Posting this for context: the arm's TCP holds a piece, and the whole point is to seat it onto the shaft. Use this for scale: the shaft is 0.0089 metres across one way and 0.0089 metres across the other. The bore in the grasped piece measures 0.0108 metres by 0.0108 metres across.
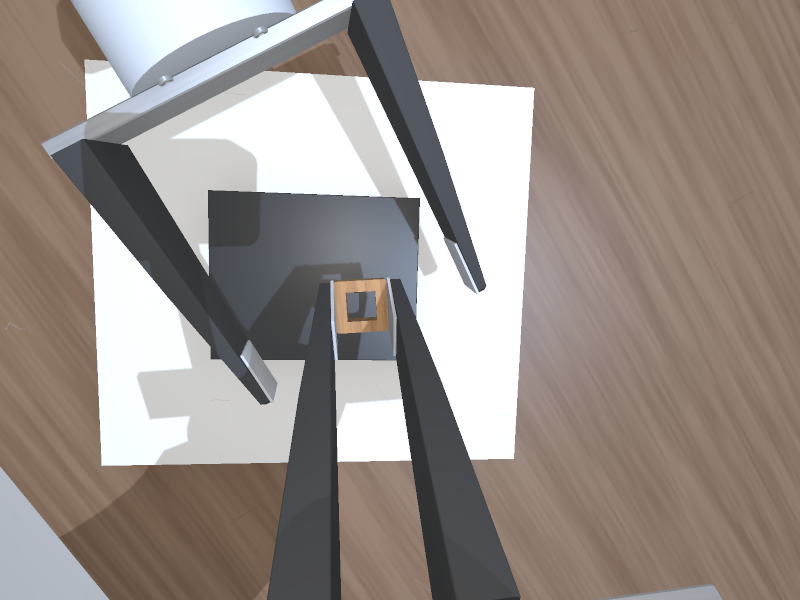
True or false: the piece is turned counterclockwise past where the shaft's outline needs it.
True
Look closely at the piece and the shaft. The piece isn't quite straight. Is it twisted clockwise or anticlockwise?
anticlockwise
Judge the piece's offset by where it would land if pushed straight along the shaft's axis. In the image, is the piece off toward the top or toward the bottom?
Top
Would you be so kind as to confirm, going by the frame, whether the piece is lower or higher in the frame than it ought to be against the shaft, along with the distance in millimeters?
Higher, 0.7 mm
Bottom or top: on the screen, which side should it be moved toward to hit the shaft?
bottom
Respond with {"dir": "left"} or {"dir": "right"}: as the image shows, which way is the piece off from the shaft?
{"dir": "right"}
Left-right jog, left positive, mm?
5.5 mm
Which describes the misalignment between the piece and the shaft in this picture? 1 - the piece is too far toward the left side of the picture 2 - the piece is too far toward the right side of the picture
2
